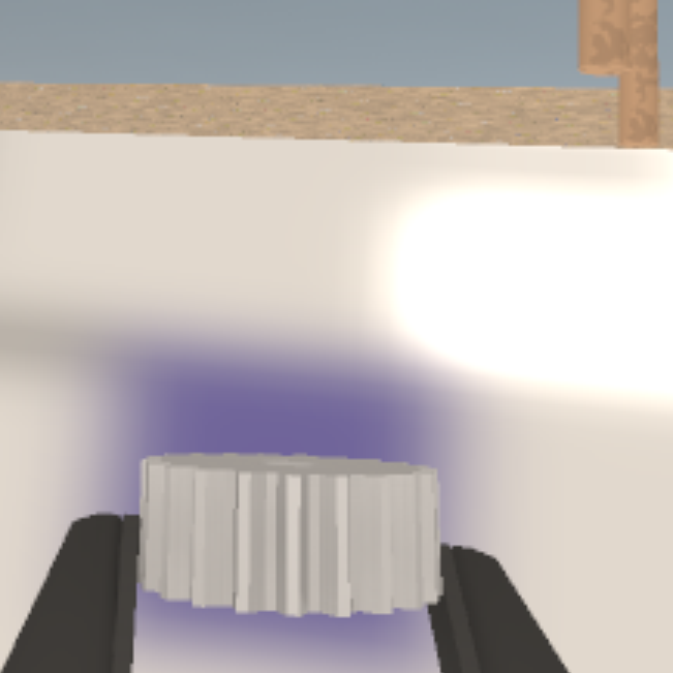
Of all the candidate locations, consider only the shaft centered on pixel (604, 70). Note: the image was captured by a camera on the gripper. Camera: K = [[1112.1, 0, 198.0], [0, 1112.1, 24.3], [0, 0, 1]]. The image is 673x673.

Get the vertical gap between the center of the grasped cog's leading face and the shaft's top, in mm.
46.2 mm
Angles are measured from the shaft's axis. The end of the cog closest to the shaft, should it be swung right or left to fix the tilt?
It should be swung right.
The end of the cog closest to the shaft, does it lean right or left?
It leans left.
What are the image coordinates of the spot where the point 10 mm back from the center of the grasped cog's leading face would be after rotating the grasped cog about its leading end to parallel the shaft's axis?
(281, 561)
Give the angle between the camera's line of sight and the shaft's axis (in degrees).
76.4 degrees
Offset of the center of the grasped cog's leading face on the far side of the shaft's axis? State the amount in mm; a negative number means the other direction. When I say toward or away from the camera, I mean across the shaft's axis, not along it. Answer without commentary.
1.7
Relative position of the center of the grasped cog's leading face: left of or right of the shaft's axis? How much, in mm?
Left, 32.9 mm
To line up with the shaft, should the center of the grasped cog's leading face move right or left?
Right
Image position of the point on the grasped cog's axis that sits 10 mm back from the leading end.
(287, 562)
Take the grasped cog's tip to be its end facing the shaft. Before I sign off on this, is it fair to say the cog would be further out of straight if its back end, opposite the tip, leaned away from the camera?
No
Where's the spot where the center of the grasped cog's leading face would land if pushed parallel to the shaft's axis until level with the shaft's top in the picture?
(317, 60)
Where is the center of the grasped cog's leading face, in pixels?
(288, 463)
